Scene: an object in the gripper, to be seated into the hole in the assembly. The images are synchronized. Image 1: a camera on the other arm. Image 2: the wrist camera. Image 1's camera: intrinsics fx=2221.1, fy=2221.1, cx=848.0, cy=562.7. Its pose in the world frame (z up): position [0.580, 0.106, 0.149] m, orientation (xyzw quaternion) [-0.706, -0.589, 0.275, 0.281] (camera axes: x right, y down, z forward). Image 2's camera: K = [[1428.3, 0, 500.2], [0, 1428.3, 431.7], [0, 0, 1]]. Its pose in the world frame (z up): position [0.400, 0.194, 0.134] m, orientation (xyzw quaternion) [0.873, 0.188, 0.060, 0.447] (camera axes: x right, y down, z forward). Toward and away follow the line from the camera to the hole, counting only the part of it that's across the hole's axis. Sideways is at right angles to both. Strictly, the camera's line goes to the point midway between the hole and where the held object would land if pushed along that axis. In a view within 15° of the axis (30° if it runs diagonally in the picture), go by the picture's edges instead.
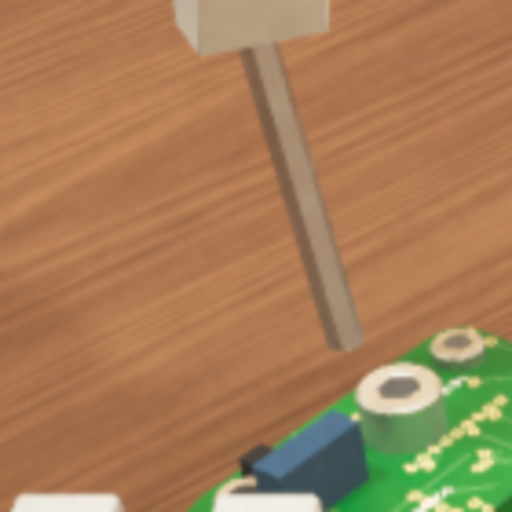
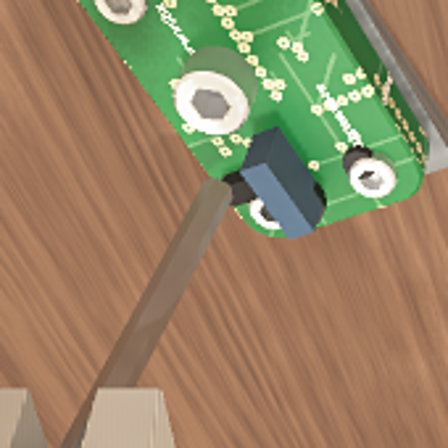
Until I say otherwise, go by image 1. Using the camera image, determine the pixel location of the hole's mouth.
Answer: [398, 386]

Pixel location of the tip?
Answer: [346, 344]

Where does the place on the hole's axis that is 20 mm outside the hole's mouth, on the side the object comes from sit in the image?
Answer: [370, 207]

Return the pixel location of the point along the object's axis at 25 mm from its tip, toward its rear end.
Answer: [273, 97]

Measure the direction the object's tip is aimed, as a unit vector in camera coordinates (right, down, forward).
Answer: [0.13, 0.82, 0.56]

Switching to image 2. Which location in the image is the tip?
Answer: [219, 188]

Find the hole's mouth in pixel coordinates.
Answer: [210, 105]

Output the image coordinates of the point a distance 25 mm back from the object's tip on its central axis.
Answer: [129, 357]

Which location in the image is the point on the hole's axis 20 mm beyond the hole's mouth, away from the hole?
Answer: [162, 223]

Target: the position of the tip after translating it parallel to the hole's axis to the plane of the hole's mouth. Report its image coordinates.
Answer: [235, 144]

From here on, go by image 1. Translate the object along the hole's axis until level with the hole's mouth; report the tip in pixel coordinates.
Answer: [358, 412]

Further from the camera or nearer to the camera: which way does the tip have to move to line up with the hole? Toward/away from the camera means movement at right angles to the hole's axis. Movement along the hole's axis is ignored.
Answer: Further

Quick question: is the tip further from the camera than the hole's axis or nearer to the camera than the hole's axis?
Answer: Nearer

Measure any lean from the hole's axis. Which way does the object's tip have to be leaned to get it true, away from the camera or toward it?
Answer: Away

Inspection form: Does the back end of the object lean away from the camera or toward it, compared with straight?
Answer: The back end leans 6° away from the camera.

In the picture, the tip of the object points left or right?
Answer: right

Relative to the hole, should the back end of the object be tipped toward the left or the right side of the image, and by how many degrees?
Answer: Toward the right side, 6 degrees

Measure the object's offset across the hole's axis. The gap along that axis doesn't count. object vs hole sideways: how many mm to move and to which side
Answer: 4.2 mm, right

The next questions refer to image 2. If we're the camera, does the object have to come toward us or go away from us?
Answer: toward us

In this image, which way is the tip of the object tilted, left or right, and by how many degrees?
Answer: Right, 5 degrees

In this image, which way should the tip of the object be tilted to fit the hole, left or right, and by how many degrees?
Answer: Left, 5 degrees
